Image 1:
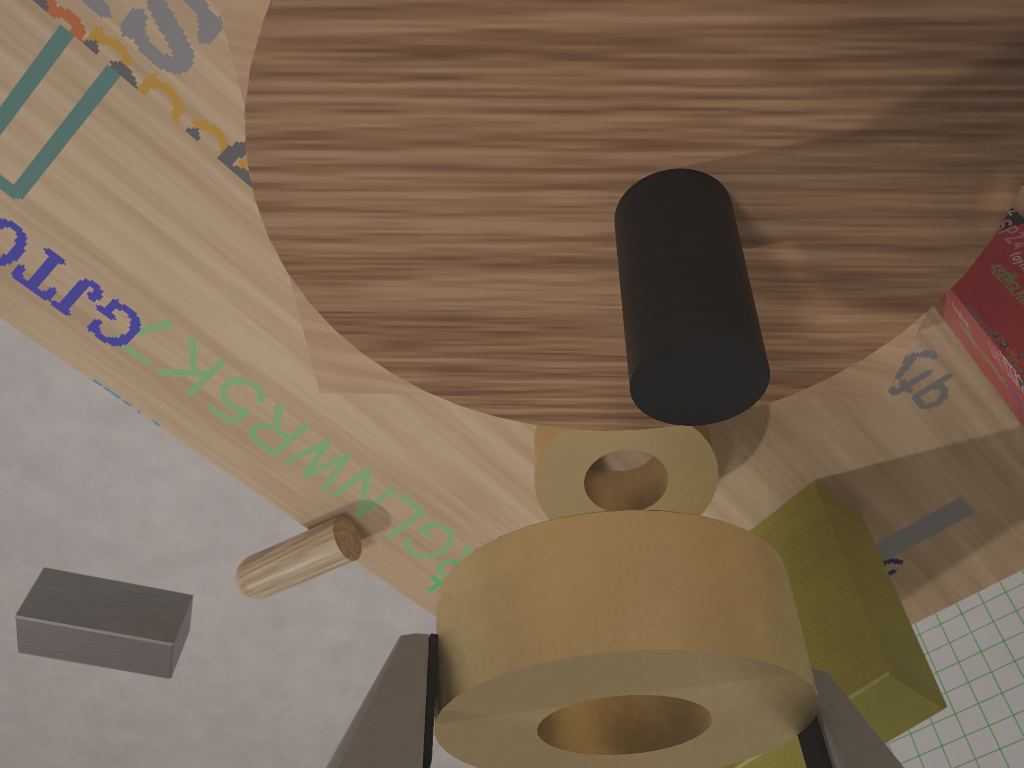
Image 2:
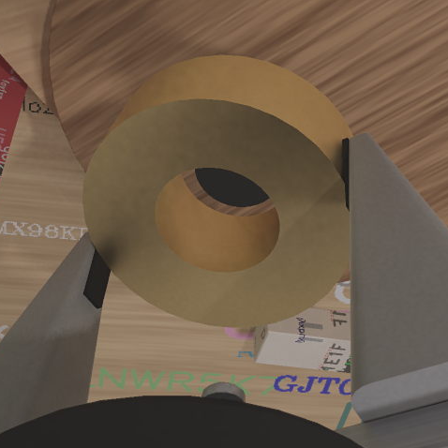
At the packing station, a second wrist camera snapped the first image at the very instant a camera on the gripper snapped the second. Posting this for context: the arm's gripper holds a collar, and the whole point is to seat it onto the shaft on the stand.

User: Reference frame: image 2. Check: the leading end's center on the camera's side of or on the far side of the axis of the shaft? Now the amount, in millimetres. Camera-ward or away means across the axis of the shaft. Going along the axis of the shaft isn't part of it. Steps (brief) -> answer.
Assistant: Image 2: leading end at (236, 168), shaft at (238, 170)
Image 1: leading end at (610, 599), shaft at (699, 383)
Let g be the gap along the axis, d the offset away from image 2's camera, and s the offset to the right in image 2
s ≈ -0.6 mm
In image 2 it looks -0.1 mm out along the axis: 0.54 g + 0.84 d = -0.1
In image 1 it looks 29.4 mm out along the axis: 0.77 g - 0.27 d - 0.57 s = 29.4
Solving: g = 30.8 mm, d = -19.9 mm
=> Camera's side, 19.9 mm

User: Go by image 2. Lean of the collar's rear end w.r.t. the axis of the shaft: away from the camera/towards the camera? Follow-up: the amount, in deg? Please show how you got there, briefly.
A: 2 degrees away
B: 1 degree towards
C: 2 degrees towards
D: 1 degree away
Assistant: If it were straight, the collar would be seen about 32° from end-on
It's seen about 34° from end-on
Its rear end leans 34 - 32 = 2° away from the camera, so its leading end points towards the camera
=> A

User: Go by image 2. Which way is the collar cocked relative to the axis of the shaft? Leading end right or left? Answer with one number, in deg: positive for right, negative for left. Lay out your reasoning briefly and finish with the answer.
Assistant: Leading end at (236, 168)
10 mm back along its center line: (226, 196)
If it were straight, that would be at (228, 195)
The difference has a component of 2.0 px left
At about 5.2 px/mm, that's 2.0 / 5.2 = 0.4 mm
Its rear end leans asin(0.4 / 10) = 2° that way, so its leading end points right
=> 2
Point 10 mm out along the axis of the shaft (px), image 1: (707, 434)
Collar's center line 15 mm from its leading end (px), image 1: (621, 701)
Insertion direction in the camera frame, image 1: [0.01, -0.76, 0.65]
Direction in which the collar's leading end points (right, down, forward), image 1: [-0.03, -0.77, 0.64]
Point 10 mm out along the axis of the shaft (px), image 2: (232, 192)
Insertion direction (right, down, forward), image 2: [0.08, -0.45, 0.89]
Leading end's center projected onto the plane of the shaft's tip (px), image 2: (255, 101)
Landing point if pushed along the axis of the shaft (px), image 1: (599, 433)

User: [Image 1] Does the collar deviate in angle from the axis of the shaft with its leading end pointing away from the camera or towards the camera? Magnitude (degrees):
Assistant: Towards, 1 degree
